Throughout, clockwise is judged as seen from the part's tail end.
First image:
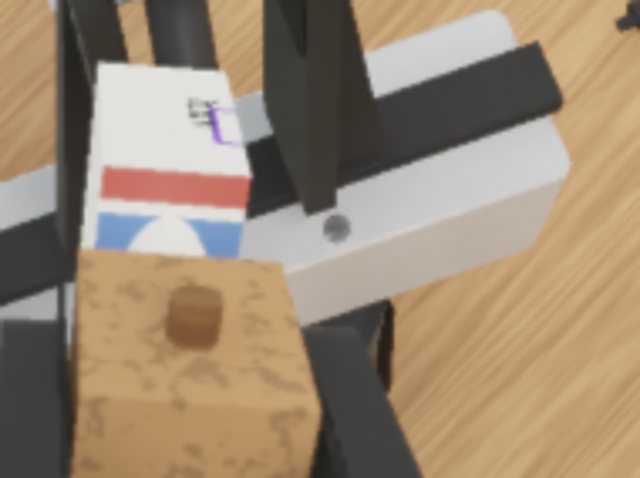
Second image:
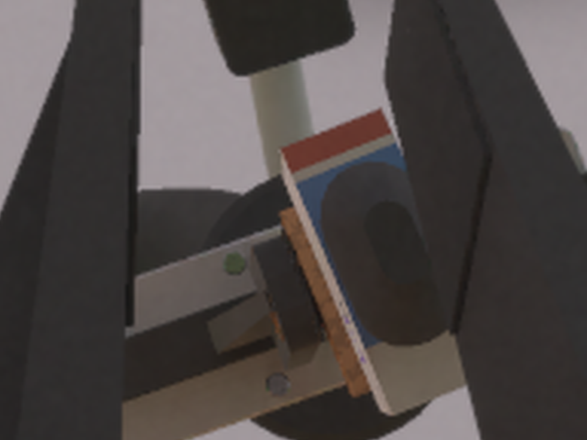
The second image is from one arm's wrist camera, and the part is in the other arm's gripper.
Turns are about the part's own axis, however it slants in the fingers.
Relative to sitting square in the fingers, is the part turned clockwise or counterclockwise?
clockwise
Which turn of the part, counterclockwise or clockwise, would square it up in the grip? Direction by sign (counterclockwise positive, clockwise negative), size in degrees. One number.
+2
